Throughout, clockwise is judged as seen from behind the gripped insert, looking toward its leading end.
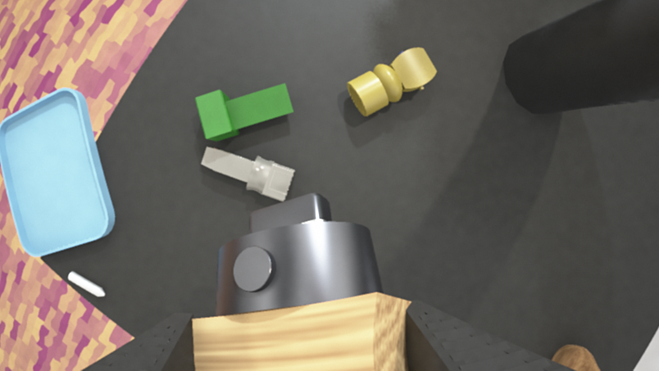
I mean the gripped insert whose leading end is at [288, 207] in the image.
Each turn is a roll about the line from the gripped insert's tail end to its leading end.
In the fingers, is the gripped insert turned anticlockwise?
Yes

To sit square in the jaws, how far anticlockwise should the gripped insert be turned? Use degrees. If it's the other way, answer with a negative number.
-30
